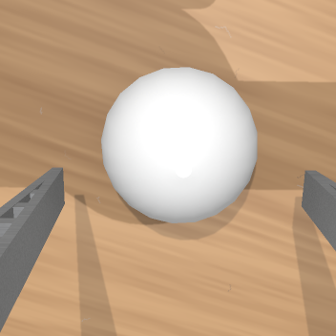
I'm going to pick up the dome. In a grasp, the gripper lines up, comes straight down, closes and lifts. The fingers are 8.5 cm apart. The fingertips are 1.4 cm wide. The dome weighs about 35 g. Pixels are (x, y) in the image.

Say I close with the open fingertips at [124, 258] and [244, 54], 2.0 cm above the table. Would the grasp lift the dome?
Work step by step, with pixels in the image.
Way in: clear.
The fingers overlap it by 1.0 cm from their tips.
They meet a corner or a slope.
That's too steep for friction to hold.
Answer: No
